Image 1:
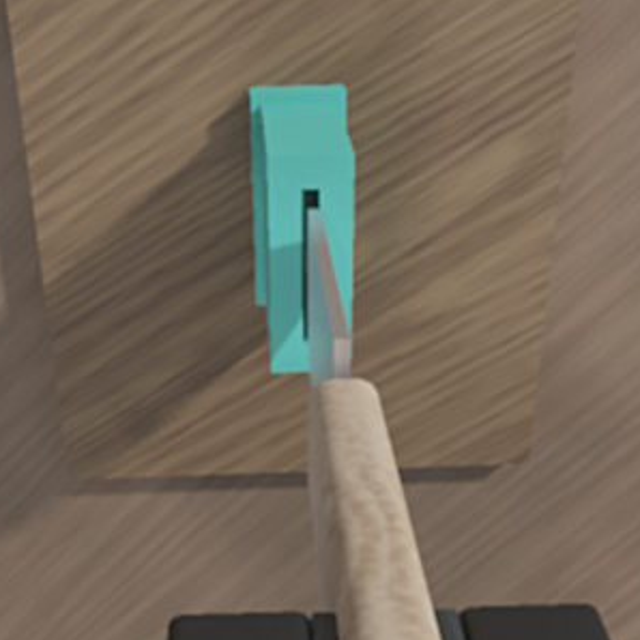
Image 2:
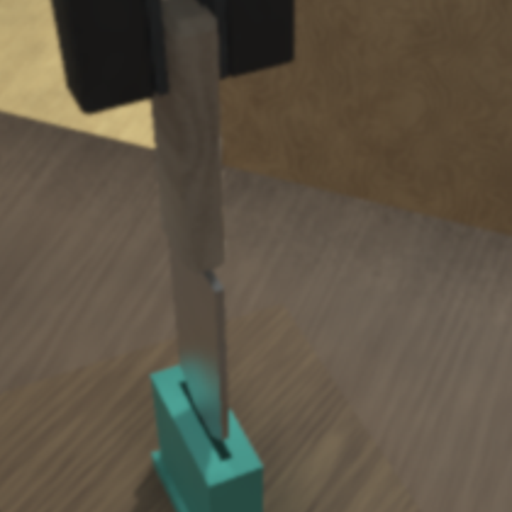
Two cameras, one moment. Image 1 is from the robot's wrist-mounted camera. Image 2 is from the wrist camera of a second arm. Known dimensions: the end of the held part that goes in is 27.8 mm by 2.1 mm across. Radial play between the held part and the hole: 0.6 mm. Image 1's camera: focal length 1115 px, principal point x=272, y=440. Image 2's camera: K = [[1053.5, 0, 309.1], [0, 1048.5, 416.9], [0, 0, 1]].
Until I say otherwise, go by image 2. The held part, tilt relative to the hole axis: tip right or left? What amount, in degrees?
0°

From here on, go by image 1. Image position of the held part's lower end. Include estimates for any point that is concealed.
x=311, y=271

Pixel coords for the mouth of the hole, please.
x=311, y=269

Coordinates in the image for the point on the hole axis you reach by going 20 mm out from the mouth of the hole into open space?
x=319, y=315

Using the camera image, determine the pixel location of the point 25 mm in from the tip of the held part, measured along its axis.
x=321, y=330

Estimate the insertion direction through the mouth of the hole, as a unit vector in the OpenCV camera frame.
[-0.04, -0.50, 0.86]

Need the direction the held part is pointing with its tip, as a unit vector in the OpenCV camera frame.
[-0.04, -0.50, 0.86]

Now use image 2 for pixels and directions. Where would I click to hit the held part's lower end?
x=205, y=419

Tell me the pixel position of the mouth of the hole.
x=204, y=419

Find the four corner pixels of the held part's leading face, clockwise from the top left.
x=194, y=404, x=198, y=403, x=215, y=435, x=212, y=436

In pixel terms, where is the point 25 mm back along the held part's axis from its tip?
x=200, y=354

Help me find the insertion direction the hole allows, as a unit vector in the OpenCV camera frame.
[-0.04, 0.63, 0.77]

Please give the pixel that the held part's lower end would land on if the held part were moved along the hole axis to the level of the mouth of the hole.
x=205, y=420

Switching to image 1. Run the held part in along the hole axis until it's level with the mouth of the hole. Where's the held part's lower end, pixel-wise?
x=310, y=271
